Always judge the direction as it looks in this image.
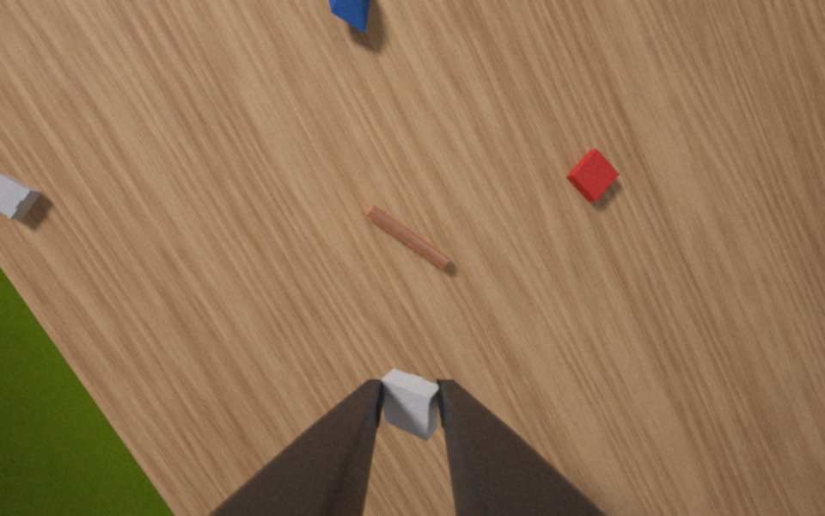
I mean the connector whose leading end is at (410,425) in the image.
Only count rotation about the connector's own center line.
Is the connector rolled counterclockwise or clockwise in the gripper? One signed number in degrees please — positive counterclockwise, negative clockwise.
-31

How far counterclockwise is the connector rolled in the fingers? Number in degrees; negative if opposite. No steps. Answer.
-31
